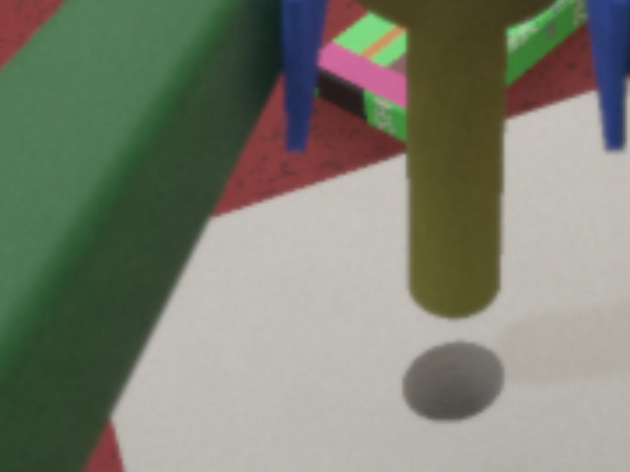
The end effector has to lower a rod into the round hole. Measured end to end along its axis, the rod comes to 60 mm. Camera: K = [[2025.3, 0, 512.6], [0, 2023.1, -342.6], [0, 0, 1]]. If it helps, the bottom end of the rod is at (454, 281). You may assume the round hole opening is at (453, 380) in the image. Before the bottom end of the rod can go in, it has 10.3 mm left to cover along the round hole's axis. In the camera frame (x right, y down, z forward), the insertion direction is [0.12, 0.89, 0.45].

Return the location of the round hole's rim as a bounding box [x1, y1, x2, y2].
[402, 341, 504, 421]

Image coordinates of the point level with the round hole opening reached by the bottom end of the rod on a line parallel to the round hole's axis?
(469, 367)

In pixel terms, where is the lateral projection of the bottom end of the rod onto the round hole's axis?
(437, 294)

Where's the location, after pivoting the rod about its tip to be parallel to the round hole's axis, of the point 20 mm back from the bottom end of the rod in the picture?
(421, 100)

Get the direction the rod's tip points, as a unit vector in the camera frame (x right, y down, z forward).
[-0.02, 0.84, 0.54]

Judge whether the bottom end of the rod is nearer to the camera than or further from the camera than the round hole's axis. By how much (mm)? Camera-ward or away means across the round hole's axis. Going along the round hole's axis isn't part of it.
1.2 mm further

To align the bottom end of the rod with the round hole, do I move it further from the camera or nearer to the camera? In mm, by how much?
1.2 mm nearer

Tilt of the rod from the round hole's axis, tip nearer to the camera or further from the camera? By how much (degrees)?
6.8 degrees further

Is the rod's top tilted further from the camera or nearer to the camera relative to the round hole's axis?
Nearer

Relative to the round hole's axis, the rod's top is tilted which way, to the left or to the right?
Right

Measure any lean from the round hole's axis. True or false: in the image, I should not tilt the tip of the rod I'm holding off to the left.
True

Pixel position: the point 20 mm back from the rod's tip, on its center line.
(455, 115)
